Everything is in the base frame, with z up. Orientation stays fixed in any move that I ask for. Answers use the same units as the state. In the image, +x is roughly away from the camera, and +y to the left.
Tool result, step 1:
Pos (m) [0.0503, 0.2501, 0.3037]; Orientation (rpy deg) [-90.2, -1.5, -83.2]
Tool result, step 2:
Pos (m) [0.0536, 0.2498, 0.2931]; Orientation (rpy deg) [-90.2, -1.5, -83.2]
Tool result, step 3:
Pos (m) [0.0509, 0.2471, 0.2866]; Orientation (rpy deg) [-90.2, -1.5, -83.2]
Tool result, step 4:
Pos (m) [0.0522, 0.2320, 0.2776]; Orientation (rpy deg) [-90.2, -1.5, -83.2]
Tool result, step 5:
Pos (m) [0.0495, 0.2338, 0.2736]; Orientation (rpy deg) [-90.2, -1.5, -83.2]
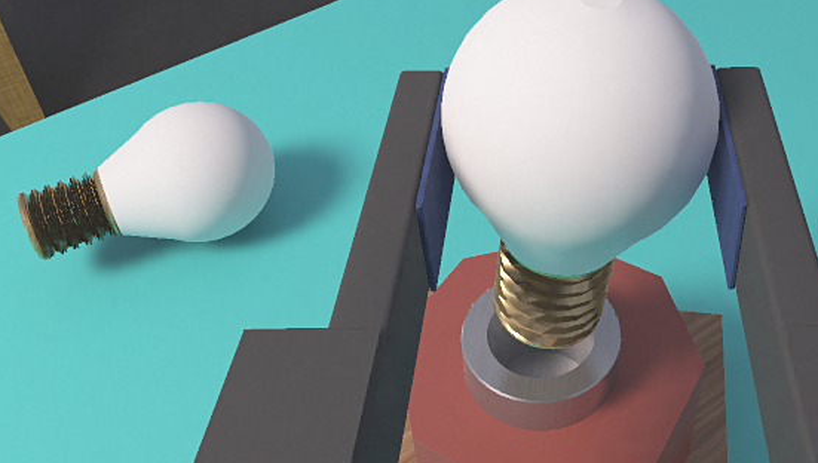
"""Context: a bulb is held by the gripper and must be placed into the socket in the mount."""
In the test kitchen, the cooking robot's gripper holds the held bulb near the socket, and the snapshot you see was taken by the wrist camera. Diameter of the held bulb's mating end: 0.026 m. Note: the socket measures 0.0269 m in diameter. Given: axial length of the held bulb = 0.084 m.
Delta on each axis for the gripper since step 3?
[-0.0014, -0.0133, -0.0130]

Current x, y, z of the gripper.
[0.0495, 0.2338, 0.2736]
